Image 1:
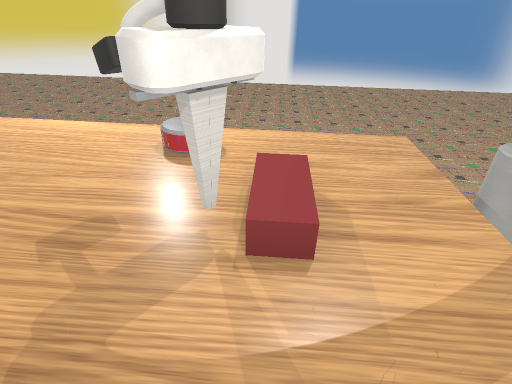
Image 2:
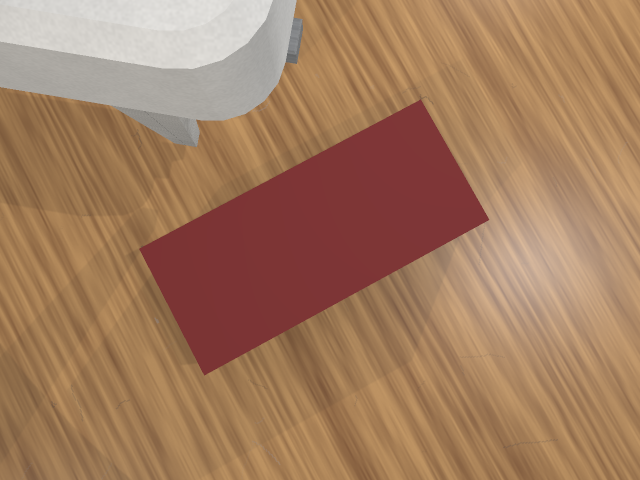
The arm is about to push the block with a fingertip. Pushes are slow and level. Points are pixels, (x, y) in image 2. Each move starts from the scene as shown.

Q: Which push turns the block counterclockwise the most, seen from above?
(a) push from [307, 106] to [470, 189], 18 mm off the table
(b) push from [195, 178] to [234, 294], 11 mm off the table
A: (b)

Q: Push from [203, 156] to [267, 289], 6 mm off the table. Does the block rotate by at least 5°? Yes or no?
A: Yes

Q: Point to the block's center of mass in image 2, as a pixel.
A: [315, 238]

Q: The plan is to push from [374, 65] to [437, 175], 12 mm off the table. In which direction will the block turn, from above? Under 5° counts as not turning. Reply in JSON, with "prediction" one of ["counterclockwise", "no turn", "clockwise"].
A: {"prediction": "clockwise"}

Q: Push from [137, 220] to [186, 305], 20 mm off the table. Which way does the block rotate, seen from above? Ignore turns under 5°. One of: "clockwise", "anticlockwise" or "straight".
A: anticlockwise

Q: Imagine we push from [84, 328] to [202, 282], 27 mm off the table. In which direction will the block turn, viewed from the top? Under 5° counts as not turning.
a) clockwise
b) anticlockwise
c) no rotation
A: c

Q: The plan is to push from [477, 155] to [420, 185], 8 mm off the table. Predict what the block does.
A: It slides along with almost no turn.

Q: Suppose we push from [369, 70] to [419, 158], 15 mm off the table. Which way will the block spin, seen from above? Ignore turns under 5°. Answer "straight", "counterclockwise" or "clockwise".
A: clockwise

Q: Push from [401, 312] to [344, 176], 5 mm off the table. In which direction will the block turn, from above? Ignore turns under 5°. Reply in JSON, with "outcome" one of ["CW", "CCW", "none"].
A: {"outcome": "CCW"}

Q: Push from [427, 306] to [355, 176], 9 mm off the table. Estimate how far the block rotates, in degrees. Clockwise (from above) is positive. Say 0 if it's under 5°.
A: -38
